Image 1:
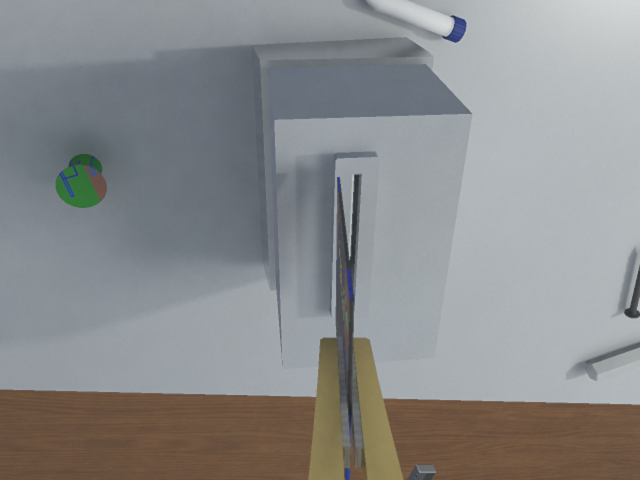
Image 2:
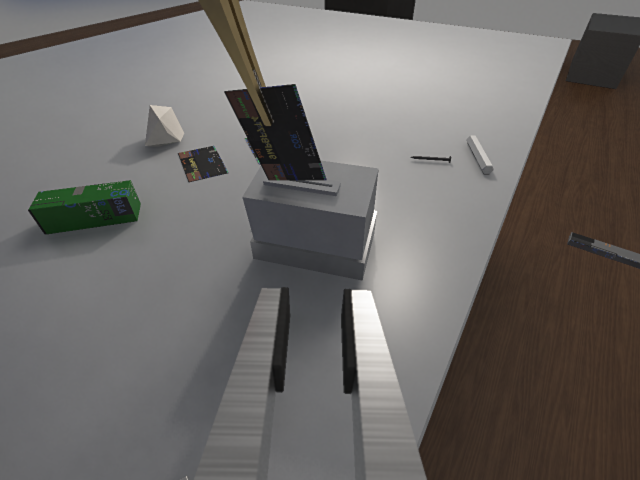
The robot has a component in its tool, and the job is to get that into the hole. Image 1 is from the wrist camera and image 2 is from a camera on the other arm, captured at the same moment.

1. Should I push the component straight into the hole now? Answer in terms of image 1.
No. Tilt the component's back end 3 degrees right and 12 degrees farther from the camera, pivoting on its tip. Move the component 6.1 mm right and 3.0 mm farther from the camera. Then slide it straight in.
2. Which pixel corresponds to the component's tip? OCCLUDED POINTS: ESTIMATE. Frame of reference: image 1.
(337, 253)
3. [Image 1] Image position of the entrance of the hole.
(353, 245)
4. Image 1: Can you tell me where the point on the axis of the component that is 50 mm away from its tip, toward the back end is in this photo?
(343, 328)
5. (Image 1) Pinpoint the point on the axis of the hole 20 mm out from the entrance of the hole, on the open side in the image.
(363, 279)
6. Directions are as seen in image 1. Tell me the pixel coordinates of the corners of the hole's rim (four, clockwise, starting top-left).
(354, 177), (359, 177), (352, 304), (348, 304)
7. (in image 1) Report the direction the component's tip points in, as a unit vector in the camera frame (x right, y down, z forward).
[0.00, -0.36, 0.93]
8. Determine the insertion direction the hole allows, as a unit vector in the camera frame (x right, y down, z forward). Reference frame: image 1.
[-0.11, -0.53, 0.84]
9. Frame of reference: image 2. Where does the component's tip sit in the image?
(296, 180)
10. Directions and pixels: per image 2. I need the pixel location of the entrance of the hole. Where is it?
(301, 181)
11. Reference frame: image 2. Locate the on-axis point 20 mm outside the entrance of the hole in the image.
(299, 162)
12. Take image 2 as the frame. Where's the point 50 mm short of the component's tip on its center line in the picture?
(276, 132)
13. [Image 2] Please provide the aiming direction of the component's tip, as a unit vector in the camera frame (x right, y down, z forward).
[0.25, 0.57, 0.78]
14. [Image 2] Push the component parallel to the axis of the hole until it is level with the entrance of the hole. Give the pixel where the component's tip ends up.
(297, 185)
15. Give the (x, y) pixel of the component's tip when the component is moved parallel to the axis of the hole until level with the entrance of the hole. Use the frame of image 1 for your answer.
(335, 243)
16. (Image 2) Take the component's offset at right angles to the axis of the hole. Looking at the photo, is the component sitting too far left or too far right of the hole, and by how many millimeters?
Too far left, 3.7 mm
